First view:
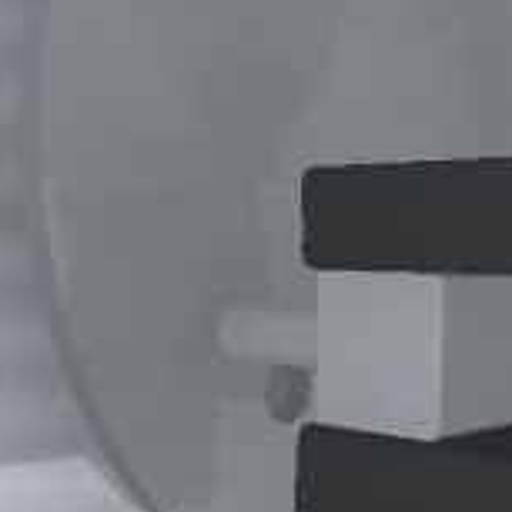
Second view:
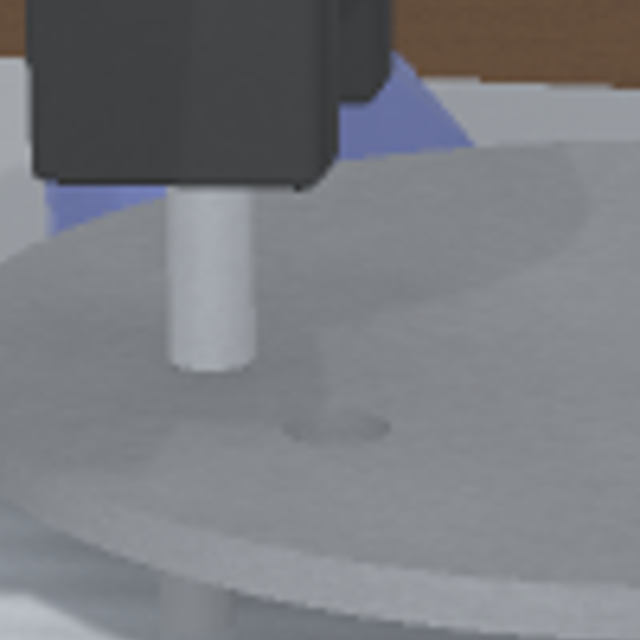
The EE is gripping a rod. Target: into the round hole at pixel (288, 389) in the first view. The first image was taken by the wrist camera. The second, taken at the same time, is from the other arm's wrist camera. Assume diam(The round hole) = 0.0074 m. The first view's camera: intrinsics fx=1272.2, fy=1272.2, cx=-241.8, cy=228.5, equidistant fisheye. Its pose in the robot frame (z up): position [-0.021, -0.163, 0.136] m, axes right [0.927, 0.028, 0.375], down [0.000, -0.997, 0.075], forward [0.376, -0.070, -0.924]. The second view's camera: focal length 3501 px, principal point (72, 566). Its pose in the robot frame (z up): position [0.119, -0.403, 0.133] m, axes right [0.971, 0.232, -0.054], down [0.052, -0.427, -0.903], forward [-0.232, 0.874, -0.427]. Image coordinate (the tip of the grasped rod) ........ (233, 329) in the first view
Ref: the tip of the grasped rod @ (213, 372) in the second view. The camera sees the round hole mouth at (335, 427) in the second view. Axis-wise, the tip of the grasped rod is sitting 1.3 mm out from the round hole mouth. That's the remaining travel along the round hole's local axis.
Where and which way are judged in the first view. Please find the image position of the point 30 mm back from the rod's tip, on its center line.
(463, 350)
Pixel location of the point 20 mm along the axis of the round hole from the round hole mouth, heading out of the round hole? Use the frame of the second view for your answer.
(333, 139)
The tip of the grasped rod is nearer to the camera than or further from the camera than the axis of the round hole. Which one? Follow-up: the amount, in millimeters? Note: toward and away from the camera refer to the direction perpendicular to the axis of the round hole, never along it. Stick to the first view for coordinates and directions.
Nearer, 10.8 mm
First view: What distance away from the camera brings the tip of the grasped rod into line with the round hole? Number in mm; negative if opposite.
10.8
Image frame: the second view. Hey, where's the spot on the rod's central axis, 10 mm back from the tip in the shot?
(209, 234)
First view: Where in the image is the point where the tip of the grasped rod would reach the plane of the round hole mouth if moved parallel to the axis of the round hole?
(225, 329)
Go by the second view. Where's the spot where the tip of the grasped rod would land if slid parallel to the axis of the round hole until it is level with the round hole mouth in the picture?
(213, 389)
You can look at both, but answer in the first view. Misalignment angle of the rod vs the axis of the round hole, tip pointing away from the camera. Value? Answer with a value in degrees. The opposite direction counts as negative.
0
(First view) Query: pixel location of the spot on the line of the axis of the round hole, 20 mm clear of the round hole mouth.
(429, 409)
